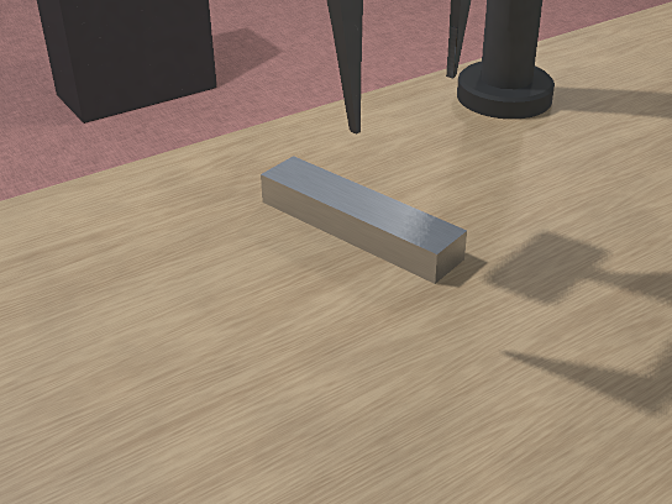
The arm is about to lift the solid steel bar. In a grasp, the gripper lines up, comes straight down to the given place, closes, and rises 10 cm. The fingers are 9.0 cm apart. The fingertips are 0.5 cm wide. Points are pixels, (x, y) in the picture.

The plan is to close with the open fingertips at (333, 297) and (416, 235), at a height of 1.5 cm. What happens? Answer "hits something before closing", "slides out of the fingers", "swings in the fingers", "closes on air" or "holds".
hits something before closing
